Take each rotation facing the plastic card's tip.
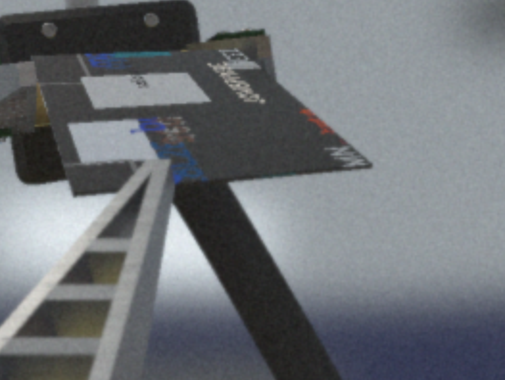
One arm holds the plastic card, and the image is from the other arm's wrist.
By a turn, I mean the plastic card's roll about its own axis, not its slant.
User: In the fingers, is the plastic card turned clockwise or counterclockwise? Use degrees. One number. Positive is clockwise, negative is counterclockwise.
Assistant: +5
